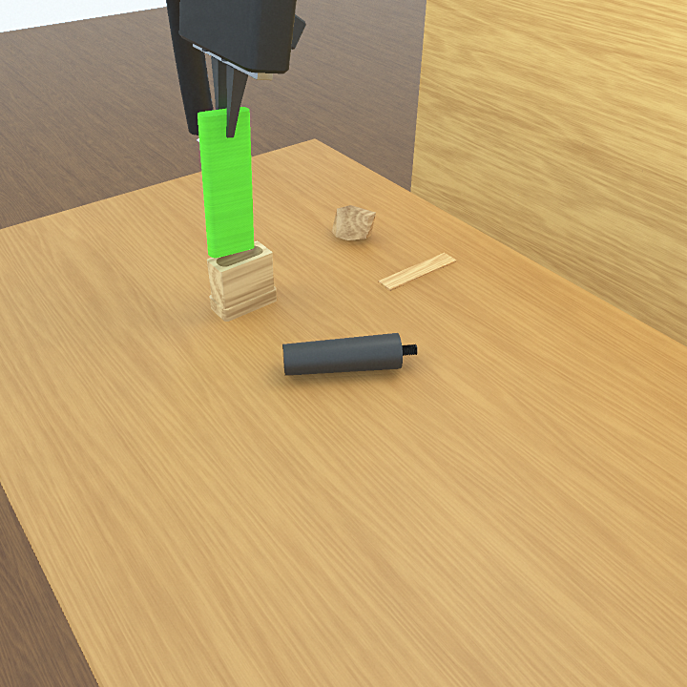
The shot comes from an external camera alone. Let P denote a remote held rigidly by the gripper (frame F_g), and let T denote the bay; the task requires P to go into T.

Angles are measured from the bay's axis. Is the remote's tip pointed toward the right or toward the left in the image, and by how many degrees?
Toward the left, 2°
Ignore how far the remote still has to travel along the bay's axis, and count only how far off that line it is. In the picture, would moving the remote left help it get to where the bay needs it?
No
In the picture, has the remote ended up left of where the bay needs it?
Yes
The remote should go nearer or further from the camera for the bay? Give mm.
Further, 11.5 mm.
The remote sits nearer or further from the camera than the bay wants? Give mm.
Nearer, 11.5 mm.
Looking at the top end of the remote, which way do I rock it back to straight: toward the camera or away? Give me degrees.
Toward the camera, 4°
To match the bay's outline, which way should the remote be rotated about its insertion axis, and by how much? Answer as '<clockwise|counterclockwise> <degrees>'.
counterclockwise 4
